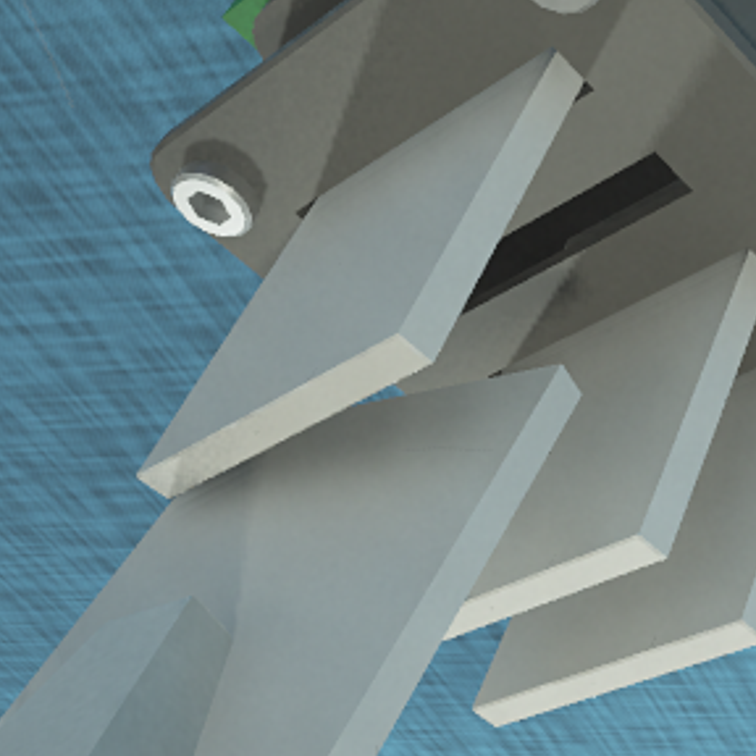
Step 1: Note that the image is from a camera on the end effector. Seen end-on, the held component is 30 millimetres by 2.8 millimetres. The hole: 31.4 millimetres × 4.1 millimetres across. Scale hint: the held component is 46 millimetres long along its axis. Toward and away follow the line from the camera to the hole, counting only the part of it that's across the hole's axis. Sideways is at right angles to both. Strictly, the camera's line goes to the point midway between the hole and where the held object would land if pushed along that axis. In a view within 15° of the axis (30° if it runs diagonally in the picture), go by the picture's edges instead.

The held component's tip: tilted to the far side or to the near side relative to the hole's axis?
Far side

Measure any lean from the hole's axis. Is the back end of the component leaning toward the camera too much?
Yes

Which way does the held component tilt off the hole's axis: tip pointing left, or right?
Right

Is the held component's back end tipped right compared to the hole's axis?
No

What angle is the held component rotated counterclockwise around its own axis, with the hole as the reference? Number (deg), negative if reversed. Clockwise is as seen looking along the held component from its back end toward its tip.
-14

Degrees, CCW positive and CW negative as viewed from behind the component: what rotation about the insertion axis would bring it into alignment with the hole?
14°

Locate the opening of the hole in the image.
x=535, y=247

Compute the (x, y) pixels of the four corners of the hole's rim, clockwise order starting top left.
x=394, y=298, x=654, y=151, x=693, y=191, x=433, y=330

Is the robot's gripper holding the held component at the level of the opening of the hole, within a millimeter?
No

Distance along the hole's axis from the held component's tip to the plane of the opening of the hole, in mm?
19.2 mm

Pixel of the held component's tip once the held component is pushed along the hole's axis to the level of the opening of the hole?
x=494, y=234

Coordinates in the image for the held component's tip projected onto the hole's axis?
x=444, y=425
